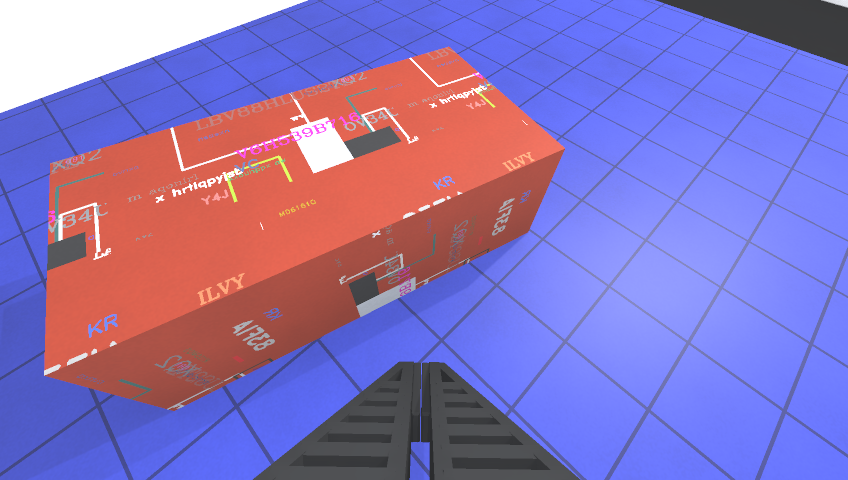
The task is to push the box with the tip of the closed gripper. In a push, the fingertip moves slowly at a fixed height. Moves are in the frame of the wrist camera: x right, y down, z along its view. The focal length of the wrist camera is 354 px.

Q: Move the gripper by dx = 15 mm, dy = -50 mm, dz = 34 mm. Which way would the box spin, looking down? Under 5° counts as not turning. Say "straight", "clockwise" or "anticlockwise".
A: anticlockwise
